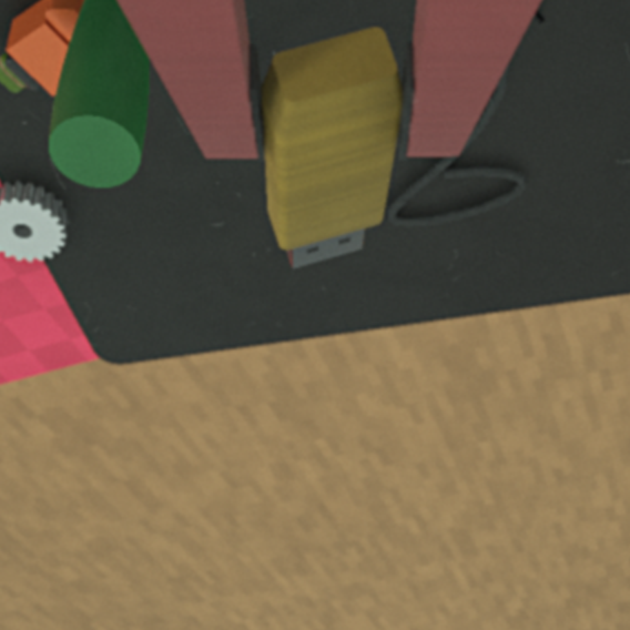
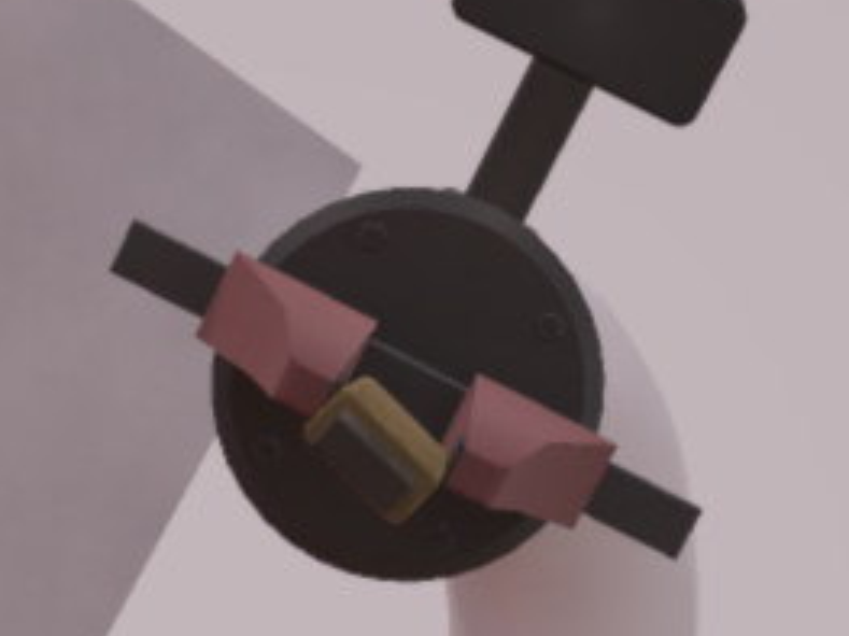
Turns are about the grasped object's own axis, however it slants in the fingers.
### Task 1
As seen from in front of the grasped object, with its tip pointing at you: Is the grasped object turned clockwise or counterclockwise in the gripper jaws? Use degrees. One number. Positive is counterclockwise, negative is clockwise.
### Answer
-17

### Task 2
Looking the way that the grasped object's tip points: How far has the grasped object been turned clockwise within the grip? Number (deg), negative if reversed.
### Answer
-17

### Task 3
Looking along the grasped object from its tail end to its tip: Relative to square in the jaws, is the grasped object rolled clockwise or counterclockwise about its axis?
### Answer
counterclockwise
